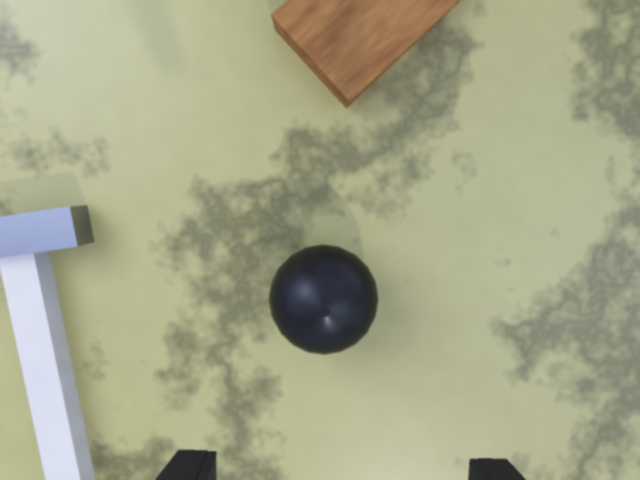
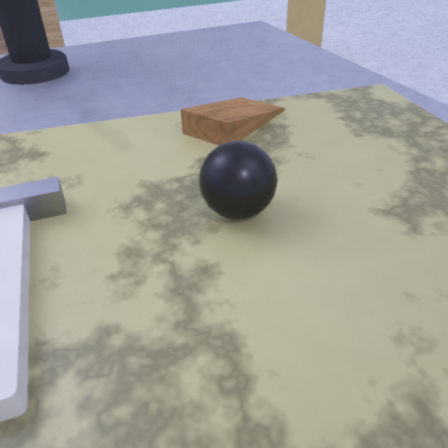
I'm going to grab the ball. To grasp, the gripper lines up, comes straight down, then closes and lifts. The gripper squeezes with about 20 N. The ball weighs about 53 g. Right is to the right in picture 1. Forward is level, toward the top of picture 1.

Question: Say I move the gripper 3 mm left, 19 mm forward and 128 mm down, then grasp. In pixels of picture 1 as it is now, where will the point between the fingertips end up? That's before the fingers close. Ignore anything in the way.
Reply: [325, 301]

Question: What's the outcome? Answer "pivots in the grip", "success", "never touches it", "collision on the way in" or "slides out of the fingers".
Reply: success
